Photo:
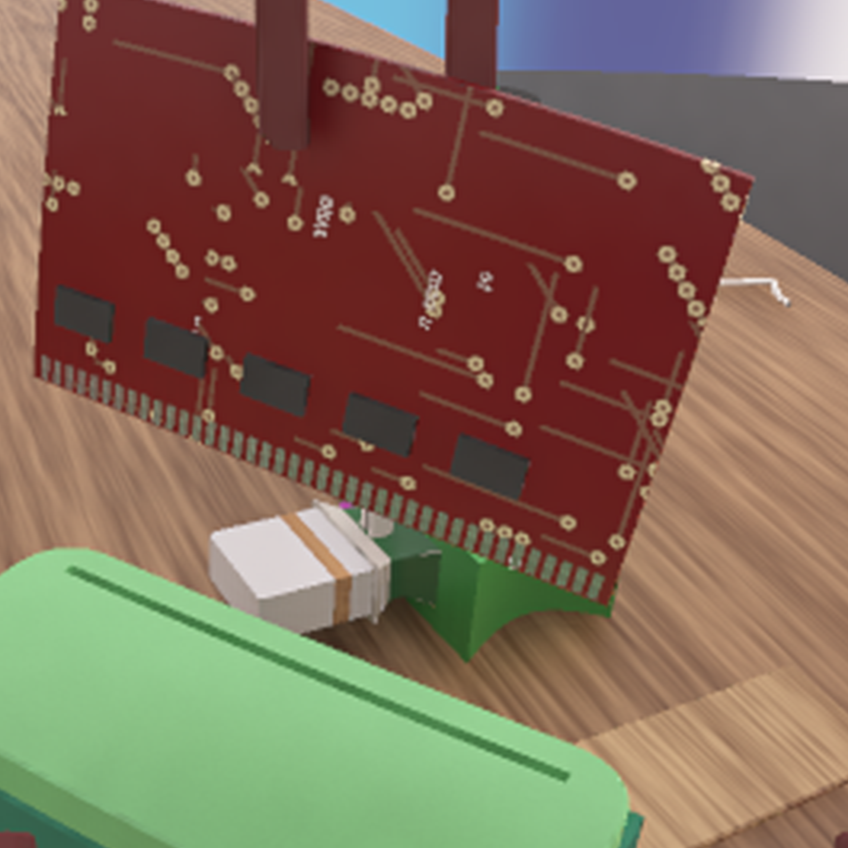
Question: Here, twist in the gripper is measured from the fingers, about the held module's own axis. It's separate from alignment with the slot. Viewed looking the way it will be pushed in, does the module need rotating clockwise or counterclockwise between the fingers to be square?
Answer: counterclockwise
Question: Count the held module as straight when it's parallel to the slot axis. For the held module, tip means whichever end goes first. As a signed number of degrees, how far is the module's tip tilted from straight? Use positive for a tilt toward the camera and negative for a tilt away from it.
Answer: -3°
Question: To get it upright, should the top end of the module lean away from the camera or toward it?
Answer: away
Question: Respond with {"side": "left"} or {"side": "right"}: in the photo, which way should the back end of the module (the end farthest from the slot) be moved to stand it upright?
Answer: {"side": "left"}
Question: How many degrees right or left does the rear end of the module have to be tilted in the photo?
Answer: 6° left.
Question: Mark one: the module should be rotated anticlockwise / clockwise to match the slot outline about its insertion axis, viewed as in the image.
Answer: clockwise
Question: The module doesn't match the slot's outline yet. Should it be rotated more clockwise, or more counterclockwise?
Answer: It should be rotated more clockwise.
